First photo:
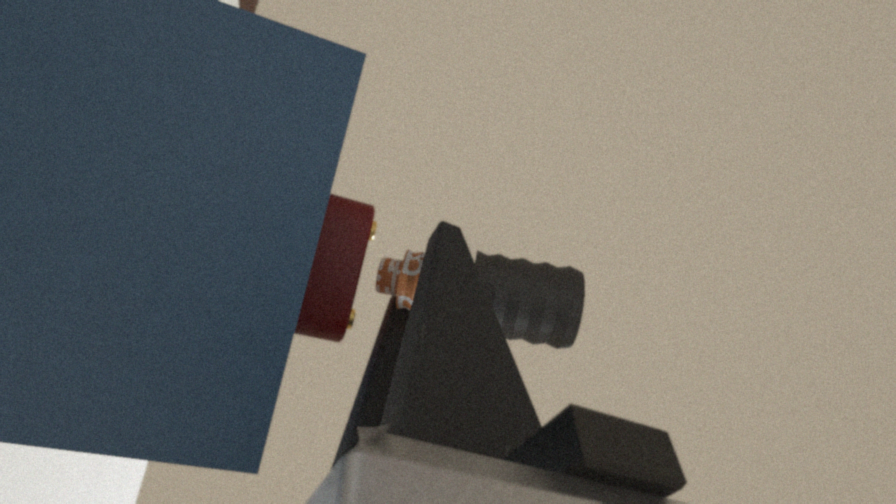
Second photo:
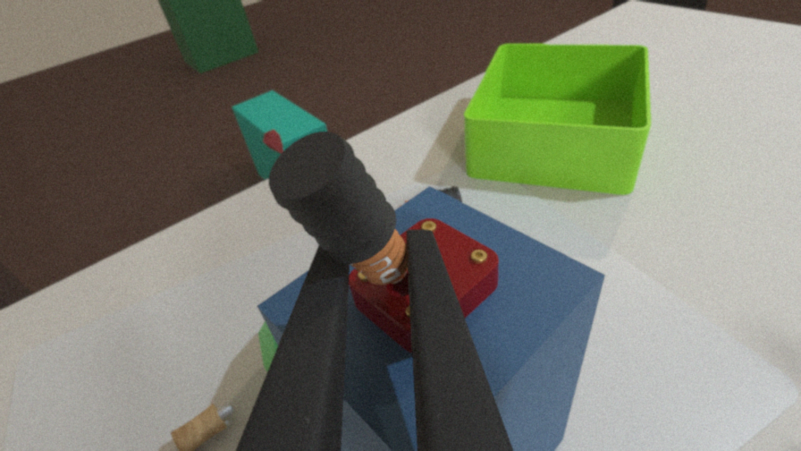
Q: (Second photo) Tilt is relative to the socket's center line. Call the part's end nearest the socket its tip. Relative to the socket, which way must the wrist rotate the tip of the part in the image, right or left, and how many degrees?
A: Left, 17 degrees
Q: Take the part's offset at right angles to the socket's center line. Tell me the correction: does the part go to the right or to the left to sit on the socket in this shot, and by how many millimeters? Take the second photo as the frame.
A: To the right, 1.2 millimeters
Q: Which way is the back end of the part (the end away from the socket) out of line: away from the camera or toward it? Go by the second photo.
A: Toward it
